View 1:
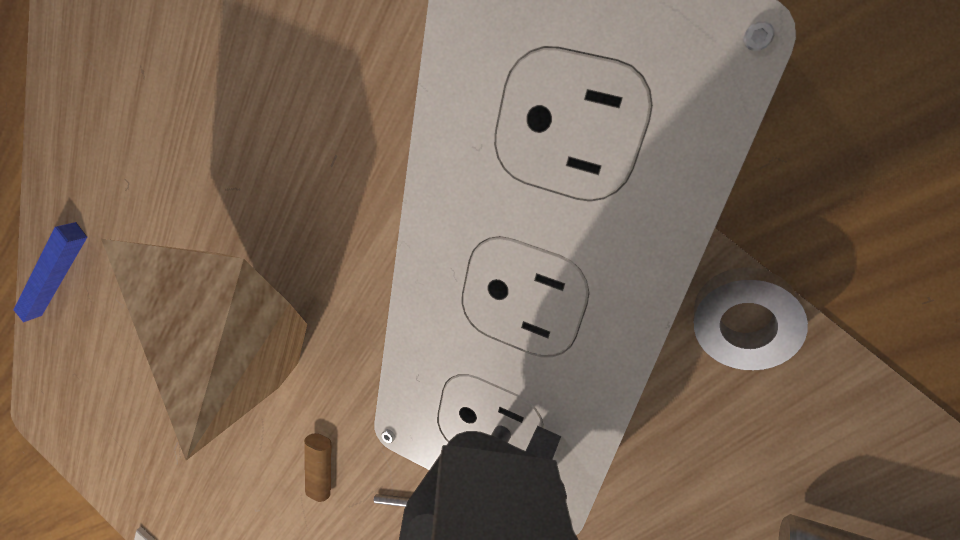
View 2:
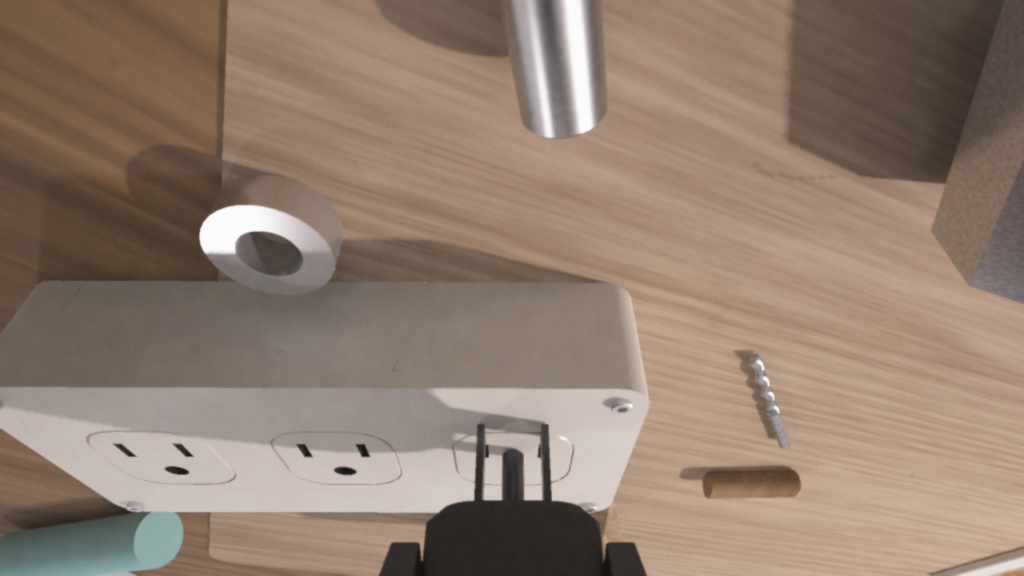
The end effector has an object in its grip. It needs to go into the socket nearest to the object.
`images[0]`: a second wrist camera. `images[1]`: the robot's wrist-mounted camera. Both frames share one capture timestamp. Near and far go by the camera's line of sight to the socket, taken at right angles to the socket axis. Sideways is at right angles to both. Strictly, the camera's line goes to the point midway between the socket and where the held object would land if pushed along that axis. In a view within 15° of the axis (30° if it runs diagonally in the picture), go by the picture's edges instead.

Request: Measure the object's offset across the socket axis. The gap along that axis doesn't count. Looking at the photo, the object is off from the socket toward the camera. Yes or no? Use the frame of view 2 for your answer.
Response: Yes
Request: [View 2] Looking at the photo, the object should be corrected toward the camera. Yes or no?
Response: No
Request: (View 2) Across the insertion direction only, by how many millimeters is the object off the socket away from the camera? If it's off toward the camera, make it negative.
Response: -10.4 mm
